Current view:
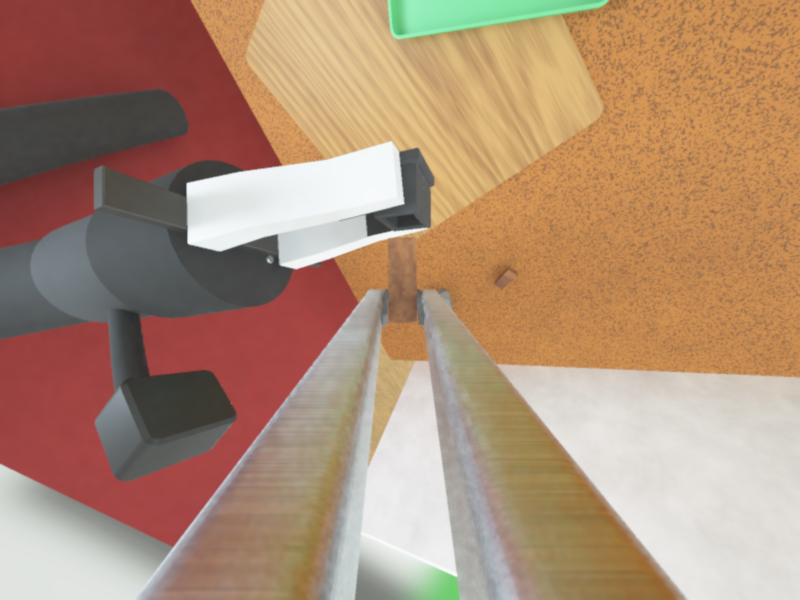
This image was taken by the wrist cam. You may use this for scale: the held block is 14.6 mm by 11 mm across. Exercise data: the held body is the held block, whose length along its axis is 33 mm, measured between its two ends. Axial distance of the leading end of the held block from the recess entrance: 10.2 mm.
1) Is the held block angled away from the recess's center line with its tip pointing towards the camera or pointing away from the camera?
towards

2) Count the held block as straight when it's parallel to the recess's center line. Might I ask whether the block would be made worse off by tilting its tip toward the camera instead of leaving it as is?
Yes
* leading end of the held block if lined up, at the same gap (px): [404, 245]
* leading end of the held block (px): [401, 240]

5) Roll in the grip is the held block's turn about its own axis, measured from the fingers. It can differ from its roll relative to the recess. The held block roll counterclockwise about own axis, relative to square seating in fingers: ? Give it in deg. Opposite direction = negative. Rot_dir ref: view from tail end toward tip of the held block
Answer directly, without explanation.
0

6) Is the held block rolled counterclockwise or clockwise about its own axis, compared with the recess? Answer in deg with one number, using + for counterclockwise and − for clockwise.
-21

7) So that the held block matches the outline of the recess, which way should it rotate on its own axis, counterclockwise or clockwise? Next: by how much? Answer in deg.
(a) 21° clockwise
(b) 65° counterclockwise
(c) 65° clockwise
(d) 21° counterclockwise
d

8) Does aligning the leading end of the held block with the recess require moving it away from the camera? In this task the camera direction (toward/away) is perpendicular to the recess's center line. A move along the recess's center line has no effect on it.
yes

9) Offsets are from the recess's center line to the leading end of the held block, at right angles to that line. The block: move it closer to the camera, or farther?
Farther

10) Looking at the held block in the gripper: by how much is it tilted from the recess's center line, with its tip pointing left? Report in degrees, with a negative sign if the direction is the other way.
1
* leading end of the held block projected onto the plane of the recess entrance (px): [401, 216]
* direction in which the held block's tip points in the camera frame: [-0.01, -1.00, -0.04]
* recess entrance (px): [404, 222]
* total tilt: 6°
